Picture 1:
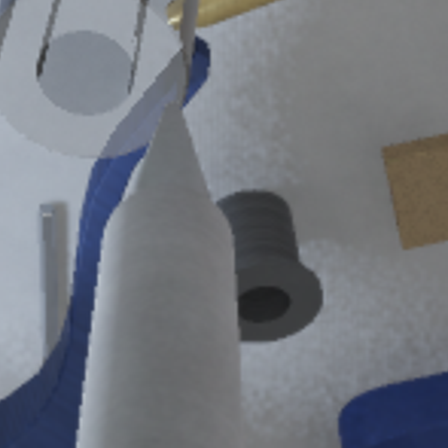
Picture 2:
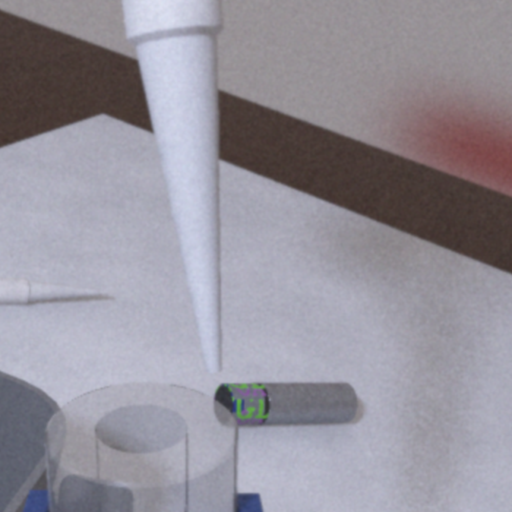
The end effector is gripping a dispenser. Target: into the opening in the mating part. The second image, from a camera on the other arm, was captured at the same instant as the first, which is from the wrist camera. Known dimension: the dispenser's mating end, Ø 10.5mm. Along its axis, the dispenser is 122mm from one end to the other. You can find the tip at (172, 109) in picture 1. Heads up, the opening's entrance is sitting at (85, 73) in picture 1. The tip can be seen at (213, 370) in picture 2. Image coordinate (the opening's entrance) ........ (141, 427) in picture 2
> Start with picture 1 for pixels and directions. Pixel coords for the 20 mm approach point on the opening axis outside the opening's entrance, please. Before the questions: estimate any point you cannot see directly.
(65, 165)
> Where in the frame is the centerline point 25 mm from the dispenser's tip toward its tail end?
(170, 179)
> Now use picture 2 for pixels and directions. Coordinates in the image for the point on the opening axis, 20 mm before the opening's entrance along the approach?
(137, 285)
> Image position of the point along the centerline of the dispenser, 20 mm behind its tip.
(197, 222)
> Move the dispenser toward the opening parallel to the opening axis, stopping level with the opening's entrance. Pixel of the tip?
(213, 405)
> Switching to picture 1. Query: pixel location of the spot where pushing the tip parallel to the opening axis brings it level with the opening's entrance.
(176, 86)
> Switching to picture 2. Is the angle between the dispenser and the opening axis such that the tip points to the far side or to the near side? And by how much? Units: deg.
14 deg to the near side
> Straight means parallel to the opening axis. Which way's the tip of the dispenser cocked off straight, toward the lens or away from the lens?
Toward
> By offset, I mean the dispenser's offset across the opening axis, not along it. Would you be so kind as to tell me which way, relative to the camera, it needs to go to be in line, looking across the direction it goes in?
Toward the camera
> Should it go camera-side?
Yes.
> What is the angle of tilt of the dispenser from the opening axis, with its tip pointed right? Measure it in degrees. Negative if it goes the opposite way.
6
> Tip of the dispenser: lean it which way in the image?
Left
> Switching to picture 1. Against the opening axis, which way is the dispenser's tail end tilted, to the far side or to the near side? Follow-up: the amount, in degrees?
15 deg to the near side
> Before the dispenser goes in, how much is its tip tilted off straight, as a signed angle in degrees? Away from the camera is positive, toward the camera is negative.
+15°
